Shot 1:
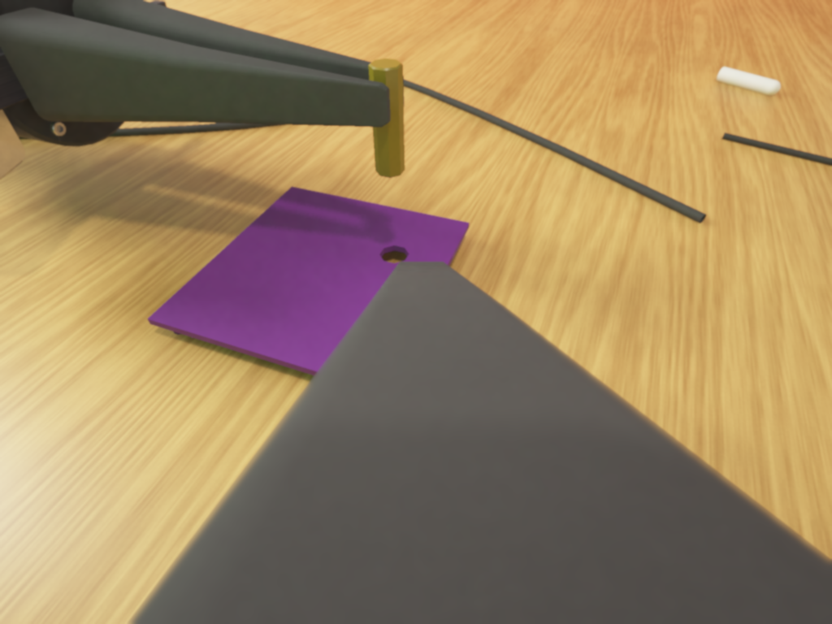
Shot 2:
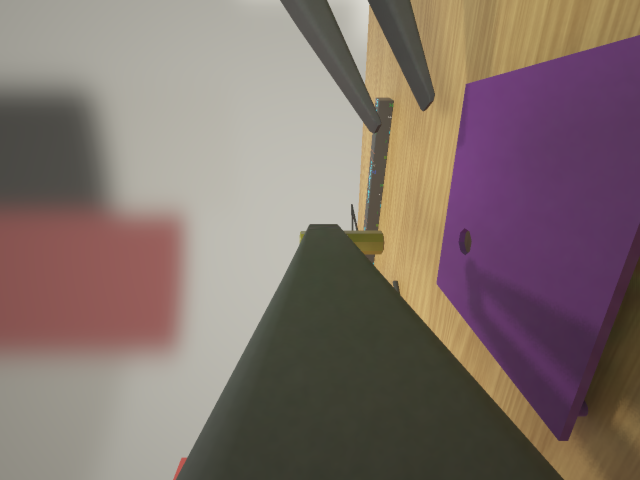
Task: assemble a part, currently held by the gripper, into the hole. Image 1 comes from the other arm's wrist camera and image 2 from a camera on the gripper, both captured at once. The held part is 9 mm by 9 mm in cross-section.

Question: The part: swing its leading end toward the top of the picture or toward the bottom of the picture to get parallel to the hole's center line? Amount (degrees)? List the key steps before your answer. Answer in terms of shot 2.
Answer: Leading end at (381, 242)
30 mm back along its center line: (307, 242)
If it were straight, that would be at (307, 242)
The difference has a component of 0.1 px toward the bottom of the picture
At about 2.48 px/mm, that's 0.1 / 2.48 = 0.0 mm
Its back end leans asin(0.0 / 30) = 0° that way
Answer: 0 degrees

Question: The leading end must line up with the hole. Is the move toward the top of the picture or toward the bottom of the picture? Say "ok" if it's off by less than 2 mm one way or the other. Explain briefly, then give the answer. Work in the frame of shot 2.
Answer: Leading end at (381, 242), hole at (464, 241)
Gap along the axis ≈ 33.9 mm
Pushed straight in, it lands at (465, 242)
Its miss has a component of 0.5 px toward the bottom of the picture
Scale that way ≈ 2.46 px/mm
Offset = 0.5 / 2.46 = 0.2 mm
Answer: ok

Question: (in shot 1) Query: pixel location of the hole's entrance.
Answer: (394, 254)

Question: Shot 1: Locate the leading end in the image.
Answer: (390, 171)

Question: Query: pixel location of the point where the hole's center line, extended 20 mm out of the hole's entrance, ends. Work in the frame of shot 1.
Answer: (392, 208)

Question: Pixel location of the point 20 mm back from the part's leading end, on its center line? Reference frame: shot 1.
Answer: (387, 110)

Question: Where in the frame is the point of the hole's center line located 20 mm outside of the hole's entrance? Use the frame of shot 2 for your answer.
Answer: (416, 241)

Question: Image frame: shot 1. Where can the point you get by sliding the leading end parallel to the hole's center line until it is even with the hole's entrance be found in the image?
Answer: (393, 253)

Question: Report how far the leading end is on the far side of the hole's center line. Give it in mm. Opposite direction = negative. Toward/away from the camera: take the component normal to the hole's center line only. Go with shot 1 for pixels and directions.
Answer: 0.2
